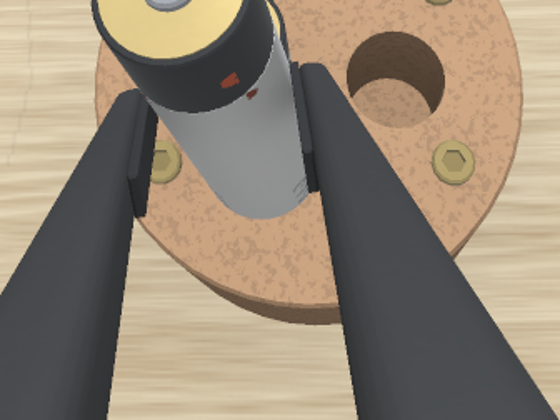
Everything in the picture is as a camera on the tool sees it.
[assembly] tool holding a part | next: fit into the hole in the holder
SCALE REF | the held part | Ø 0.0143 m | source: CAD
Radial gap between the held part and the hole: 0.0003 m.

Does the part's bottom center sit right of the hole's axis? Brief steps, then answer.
Bottom at (263, 160), hole at (395, 78)
Gap along the axis ≈ 26.2 mm
Pushed straight in, it lands at (275, 197)
Its miss has a component of 125.9 px left
Scale that way ≈ 6.7 px/mm
Offset = 125.9 / 6.7 = 18.8 mm
Answer: No

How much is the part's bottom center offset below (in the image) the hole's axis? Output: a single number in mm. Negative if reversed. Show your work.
Bottom at (263, 160), hole at (395, 78)
Gap along the axis ≈ 26.2 mm
Pushed straight in, it lands at (275, 197)
Its miss has a component of 115.9 px down in the image
Scale that way ≈ 6.81 px/mm
Offset = 115.9 / 6.81 = 17.0 mm
Answer: 17.0

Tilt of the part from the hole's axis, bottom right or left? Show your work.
Bottom at (263, 160)
30 mm back along its center line: (216, 72)
If it were straight, that would be at (241, 97)
The difference has a component of 25.3 px left
At about 9.97 px/mm, that's 25.3 / 9.97 = 2.5 mm
Its back end leans asin(2.5 / 30) = 5° that way, so its bottom points right
Answer: Right

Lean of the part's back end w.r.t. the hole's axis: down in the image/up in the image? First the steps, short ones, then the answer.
Bottom at (263, 160)
30 mm back along its center line: (216, 72)
If it were straight, that would be at (241, 97)
The difference has a component of 26.9 px up in the image
At about 9.97 px/mm, that's 26.9 / 9.97 = 2.7 mm
Its back end leans asin(2.7 / 30) = 5° that way, so its bottom points down in the image
Answer: Up
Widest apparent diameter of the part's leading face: 117 px
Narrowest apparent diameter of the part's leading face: 112 px
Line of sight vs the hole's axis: 16°
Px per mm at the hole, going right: 6.6
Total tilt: 7°
